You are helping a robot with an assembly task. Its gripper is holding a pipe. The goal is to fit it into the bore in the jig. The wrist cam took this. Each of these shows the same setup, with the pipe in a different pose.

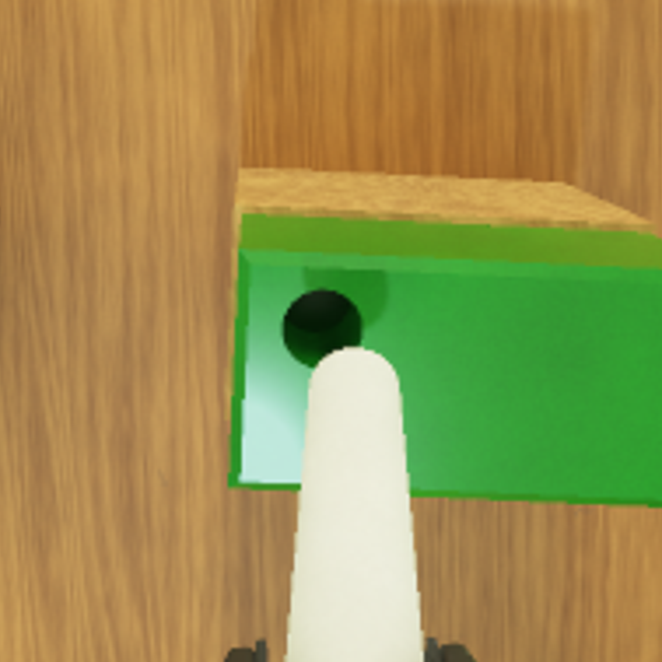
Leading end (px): [354, 390]
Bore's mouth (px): [322, 329]
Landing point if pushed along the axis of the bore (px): [342, 348]
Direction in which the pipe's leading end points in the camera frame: [0.07, -0.32, 0.95]

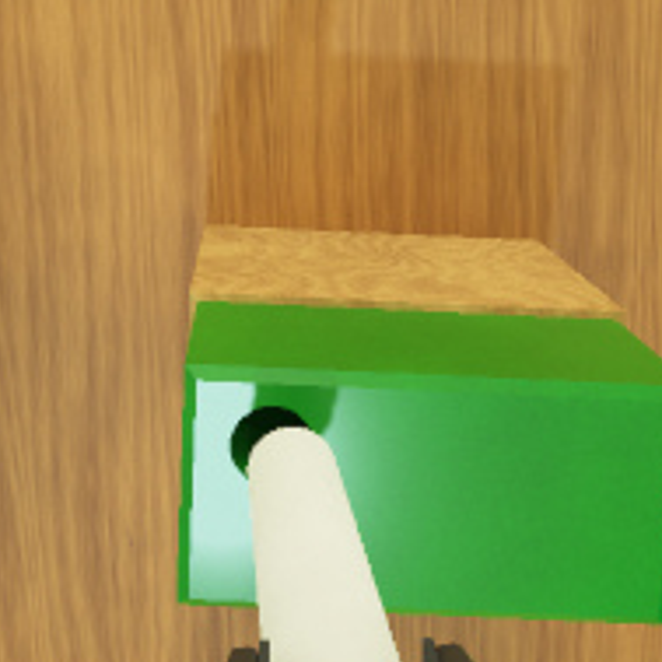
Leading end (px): [291, 470]
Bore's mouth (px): [271, 446]
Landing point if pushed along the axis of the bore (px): [289, 439]
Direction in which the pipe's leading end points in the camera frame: [-0.04, -0.16, 0.99]

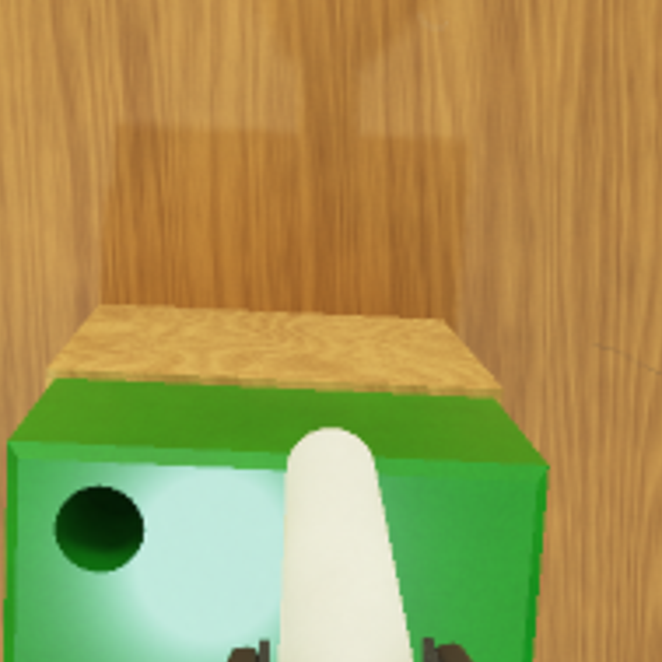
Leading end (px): [330, 471]
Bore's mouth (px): [99, 529]
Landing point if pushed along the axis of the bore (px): [330, 471]
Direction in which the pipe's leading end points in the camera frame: [0.03, -0.15, 0.99]

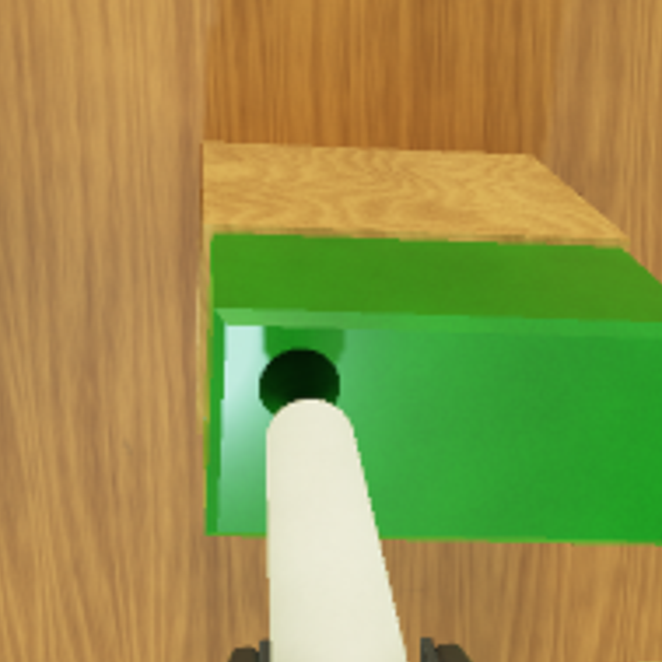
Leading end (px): [310, 442]
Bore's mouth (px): [299, 386]
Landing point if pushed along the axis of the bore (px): [299, 387]
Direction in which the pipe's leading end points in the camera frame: [0.00, -0.21, 0.98]

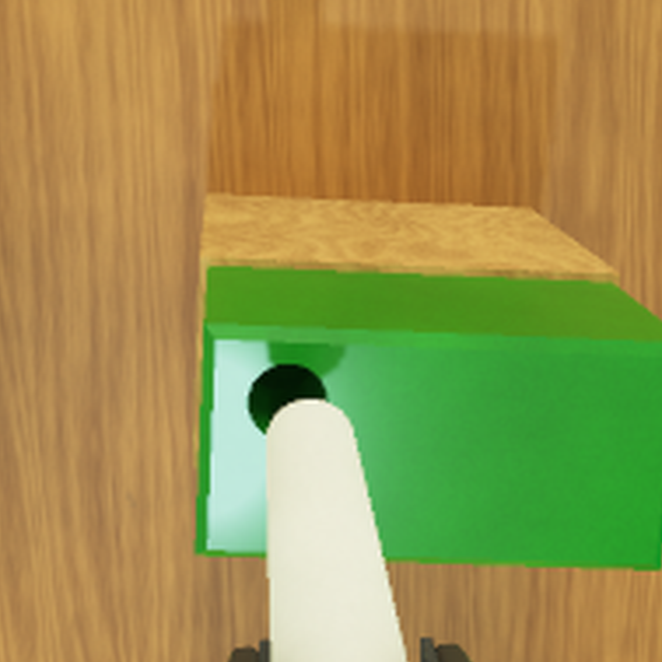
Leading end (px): [310, 442]
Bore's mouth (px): [287, 402]
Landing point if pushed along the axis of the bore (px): [301, 393]
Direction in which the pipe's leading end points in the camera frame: [0.00, -0.21, 0.98]

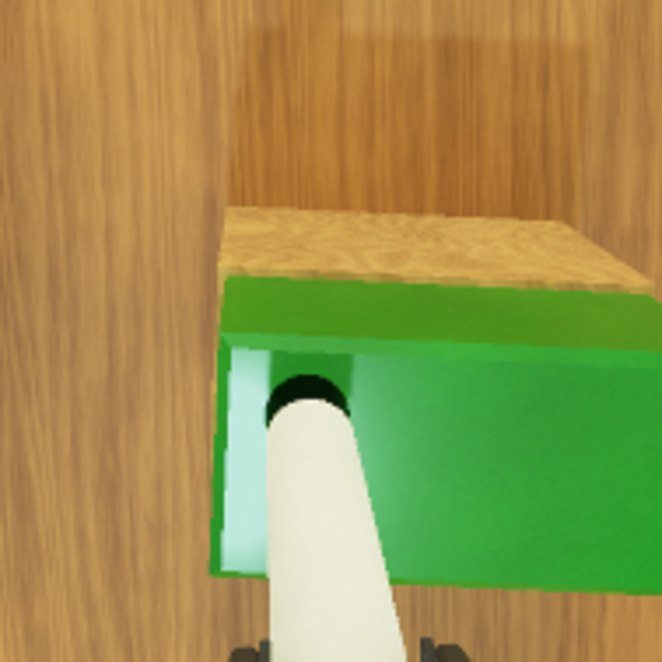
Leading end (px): [310, 442]
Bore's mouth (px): [306, 415]
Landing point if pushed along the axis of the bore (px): [306, 415]
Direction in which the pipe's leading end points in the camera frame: [0.00, -0.21, 0.98]

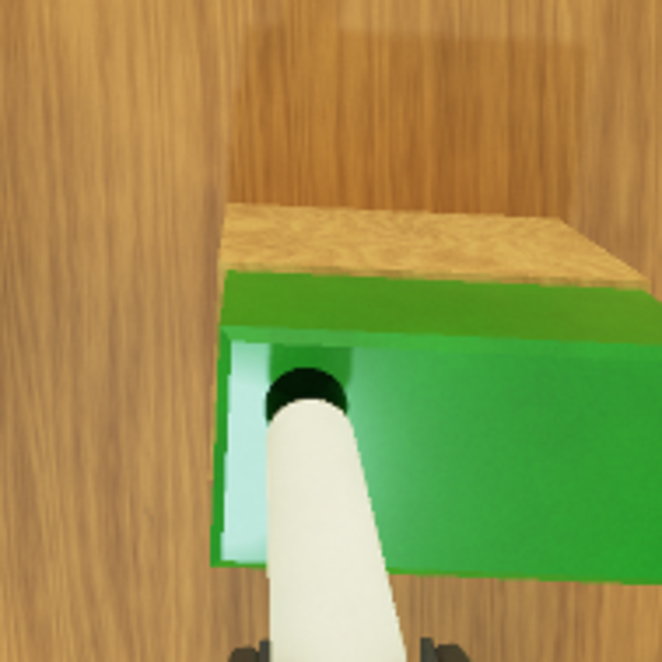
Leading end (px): [310, 442]
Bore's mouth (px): [305, 407]
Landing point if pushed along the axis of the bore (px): [305, 408]
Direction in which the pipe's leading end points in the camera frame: [0.00, -0.21, 0.98]

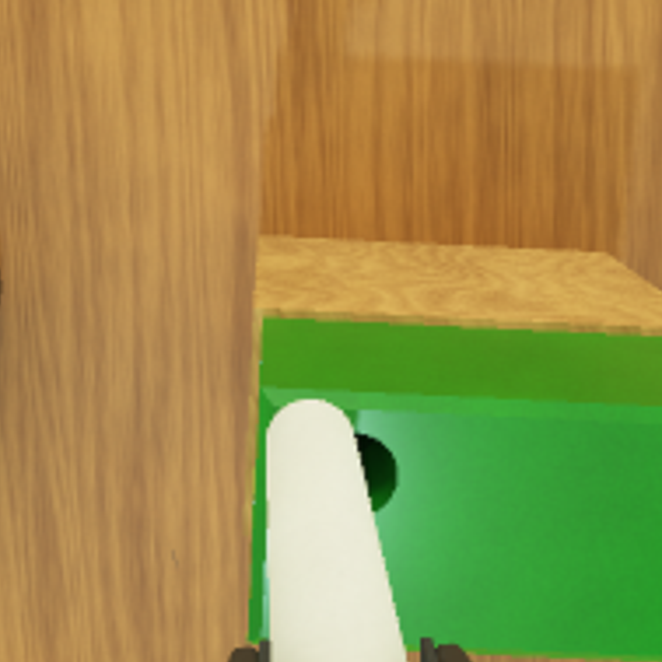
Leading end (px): [310, 442]
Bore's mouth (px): [352, 475]
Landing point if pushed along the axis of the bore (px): [310, 441]
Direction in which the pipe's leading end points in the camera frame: [0.00, -0.21, 0.98]
